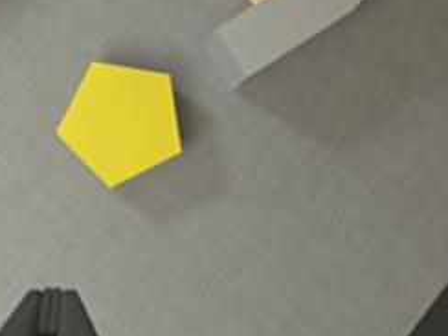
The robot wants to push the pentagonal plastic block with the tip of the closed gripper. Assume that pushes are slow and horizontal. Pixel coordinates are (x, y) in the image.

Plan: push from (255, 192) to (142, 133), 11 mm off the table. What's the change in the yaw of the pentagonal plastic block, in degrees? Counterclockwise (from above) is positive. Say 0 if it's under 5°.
0
